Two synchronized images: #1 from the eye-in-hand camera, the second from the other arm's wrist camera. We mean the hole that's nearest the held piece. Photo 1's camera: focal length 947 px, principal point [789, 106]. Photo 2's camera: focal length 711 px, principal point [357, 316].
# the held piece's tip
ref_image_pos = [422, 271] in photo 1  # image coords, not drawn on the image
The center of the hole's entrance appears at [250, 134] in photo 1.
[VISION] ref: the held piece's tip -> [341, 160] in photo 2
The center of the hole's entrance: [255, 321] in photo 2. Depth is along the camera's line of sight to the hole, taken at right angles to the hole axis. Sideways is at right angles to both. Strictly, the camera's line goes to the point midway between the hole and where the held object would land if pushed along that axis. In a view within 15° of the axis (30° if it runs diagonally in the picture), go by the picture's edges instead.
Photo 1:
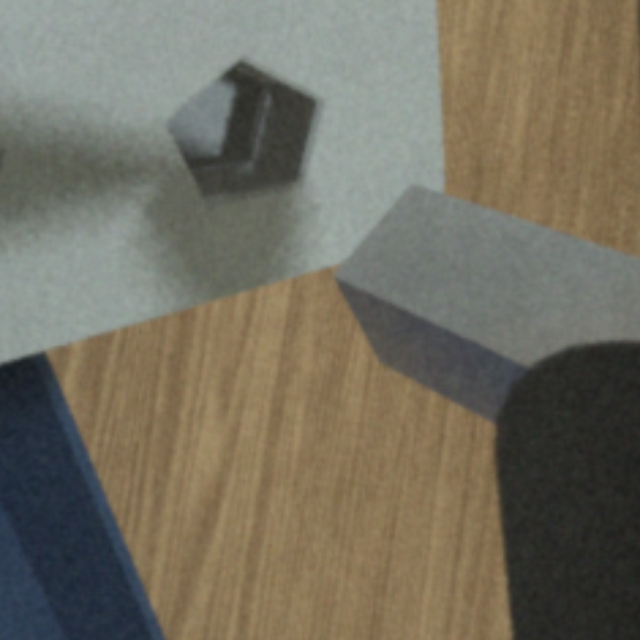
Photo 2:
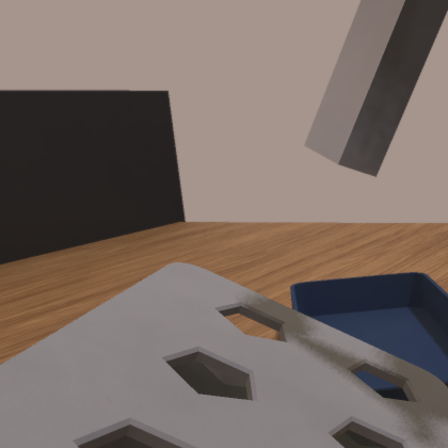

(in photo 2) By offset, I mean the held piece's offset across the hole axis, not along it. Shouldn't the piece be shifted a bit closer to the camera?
Yes
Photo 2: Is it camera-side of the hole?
No.
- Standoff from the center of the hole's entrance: 61.6 mm
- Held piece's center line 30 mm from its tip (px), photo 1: [561, 330]
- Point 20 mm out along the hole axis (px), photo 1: [304, 156]
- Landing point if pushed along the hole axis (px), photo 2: [271, 320]
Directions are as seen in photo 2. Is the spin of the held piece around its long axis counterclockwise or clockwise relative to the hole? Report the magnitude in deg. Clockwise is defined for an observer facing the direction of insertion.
Counterclockwise, 3°
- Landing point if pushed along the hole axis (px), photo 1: [229, 180]
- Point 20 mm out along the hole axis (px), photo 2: [277, 270]
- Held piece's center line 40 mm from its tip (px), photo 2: [389, 41]
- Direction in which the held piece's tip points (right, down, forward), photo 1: [-0.81, -0.14, 0.57]
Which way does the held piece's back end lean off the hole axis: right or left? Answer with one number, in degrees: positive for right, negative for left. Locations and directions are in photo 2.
-1
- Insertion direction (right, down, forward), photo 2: [-0.41, 0.87, 0.28]
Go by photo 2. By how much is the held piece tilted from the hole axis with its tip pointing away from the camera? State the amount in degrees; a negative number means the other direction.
1
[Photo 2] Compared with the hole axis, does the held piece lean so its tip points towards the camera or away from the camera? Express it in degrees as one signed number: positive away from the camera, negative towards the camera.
1
